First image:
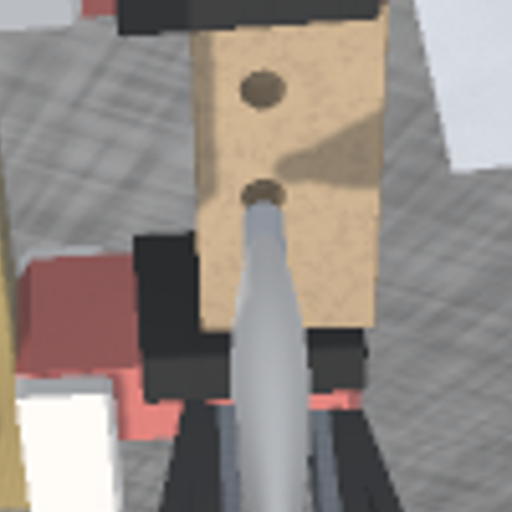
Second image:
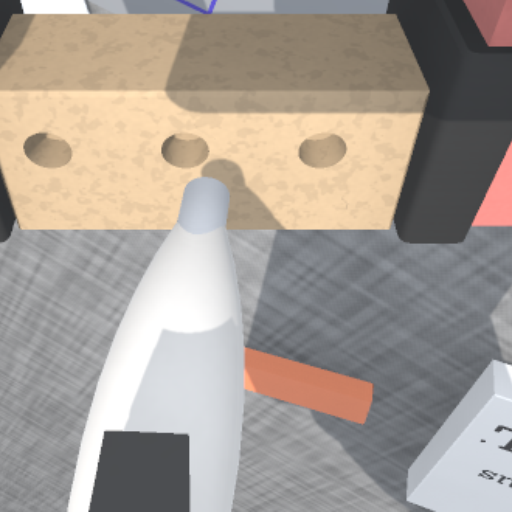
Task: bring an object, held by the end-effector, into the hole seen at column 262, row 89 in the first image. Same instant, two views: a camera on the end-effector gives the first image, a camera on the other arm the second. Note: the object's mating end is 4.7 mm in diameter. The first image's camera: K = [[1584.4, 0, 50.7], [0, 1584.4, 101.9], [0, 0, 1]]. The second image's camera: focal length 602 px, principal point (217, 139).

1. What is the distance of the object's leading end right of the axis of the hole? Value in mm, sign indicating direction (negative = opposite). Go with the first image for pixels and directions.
-1.2

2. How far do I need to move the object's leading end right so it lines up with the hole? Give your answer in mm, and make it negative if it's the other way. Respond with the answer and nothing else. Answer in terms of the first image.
1.2

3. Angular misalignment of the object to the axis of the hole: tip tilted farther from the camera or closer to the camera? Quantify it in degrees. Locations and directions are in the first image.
7 degrees closer

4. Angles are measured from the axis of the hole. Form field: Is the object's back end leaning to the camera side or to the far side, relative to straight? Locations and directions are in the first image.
The back end leans 7° to the far side.

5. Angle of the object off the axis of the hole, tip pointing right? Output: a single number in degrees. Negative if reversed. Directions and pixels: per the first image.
2

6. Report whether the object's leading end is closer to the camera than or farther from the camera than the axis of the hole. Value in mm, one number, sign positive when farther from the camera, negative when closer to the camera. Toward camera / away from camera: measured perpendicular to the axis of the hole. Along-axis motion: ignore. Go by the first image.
12.5

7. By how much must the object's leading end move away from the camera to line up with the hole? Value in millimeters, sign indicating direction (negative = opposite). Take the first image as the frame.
-12.5
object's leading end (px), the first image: (263, 216)
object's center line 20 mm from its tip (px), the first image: (269, 355)
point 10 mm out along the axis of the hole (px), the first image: (267, 143)
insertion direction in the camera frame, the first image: [0.06, -0.57, 0.82]
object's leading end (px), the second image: (207, 193)
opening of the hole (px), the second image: (322, 150)
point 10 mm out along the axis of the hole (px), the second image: (335, 220)
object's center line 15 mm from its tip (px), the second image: (183, 322)
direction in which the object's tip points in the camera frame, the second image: [0.12, -0.64, 0.76]
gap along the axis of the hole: 6.8 mm
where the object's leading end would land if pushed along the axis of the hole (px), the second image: (208, 148)
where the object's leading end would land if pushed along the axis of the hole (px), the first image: (260, 179)
